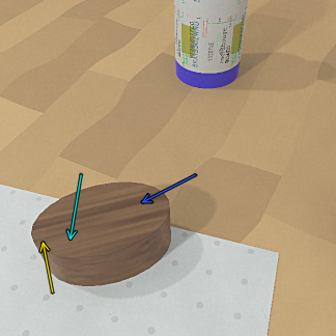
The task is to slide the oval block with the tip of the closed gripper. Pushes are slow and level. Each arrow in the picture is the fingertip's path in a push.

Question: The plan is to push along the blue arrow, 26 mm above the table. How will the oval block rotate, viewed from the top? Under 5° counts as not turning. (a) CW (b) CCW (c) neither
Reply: c
